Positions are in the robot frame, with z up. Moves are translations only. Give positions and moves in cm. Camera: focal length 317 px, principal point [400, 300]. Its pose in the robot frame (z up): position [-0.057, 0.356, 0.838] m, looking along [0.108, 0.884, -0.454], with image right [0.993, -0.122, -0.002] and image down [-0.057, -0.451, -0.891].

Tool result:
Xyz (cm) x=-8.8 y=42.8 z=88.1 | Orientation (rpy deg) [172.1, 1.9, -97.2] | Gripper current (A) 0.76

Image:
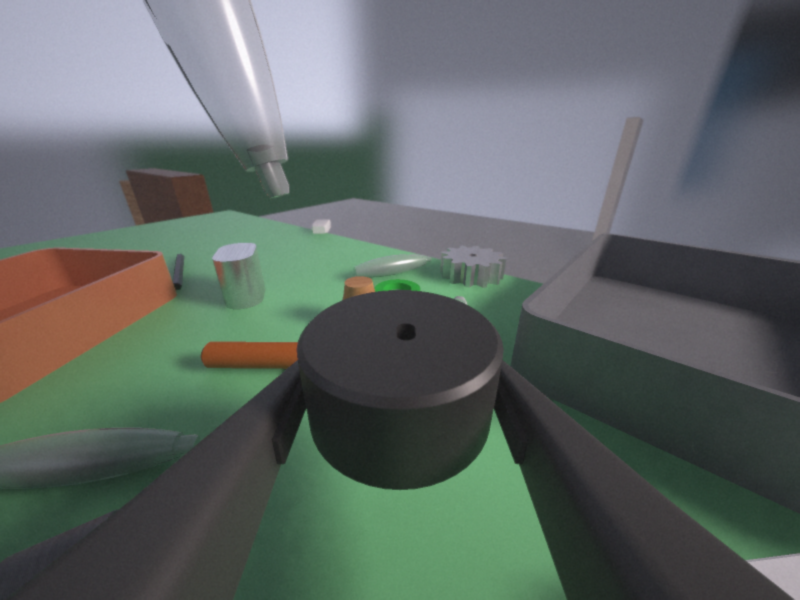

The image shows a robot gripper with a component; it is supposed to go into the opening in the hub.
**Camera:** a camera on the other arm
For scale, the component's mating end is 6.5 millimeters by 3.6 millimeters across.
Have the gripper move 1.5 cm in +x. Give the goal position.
x=-7.3 y=42.8 z=88.1
